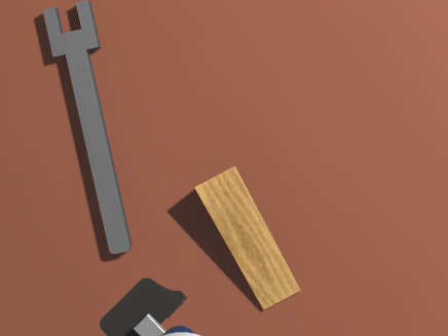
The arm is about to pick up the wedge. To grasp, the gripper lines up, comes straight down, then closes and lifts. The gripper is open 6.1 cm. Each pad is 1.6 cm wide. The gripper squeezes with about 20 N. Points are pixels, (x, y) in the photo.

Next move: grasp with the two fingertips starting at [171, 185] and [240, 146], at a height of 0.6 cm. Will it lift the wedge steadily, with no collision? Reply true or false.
false
